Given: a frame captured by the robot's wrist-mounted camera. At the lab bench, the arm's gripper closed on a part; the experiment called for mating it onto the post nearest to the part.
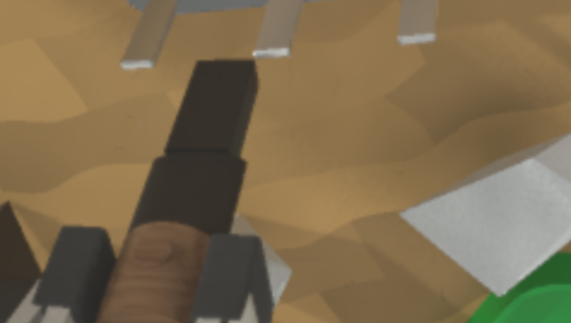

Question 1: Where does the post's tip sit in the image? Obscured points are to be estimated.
(272, 54)

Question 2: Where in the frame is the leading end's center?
(228, 72)

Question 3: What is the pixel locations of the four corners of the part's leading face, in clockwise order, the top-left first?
(196, 59), (255, 57), (260, 85), (202, 87)

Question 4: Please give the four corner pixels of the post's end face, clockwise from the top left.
(253, 52), (288, 49), (290, 57), (255, 60)

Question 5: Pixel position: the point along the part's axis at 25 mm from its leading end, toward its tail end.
(199, 165)

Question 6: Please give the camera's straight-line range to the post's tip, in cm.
17.8 cm

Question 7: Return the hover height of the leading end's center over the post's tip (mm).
1.2

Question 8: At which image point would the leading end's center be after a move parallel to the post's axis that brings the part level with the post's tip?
(229, 68)

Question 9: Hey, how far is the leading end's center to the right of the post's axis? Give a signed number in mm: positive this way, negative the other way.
-6.2

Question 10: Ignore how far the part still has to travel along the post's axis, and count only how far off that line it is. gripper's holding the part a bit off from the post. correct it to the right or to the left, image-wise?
to the right

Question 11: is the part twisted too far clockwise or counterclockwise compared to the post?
clockwise

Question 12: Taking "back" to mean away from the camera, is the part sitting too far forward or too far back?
too far back

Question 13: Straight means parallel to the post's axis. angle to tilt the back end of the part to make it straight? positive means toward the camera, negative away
-3°
